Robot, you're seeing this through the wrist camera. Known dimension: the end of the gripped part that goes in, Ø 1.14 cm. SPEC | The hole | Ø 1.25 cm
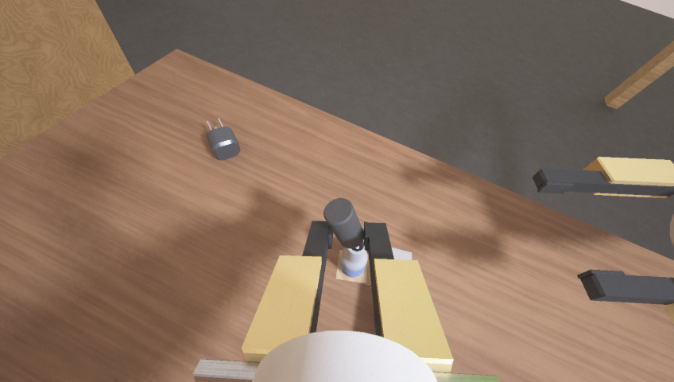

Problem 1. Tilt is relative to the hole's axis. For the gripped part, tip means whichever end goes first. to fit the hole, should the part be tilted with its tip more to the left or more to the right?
left
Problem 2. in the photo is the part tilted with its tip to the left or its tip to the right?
right
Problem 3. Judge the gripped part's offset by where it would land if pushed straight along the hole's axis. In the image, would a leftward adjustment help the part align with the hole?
Yes
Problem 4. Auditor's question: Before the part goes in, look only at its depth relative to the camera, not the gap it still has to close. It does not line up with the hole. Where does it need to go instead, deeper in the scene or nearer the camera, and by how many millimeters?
Deeper in the scene, 5.7 mm
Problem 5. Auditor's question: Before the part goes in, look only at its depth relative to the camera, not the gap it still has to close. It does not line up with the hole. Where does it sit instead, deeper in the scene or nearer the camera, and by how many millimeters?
Nearer the camera, 5.7 mm
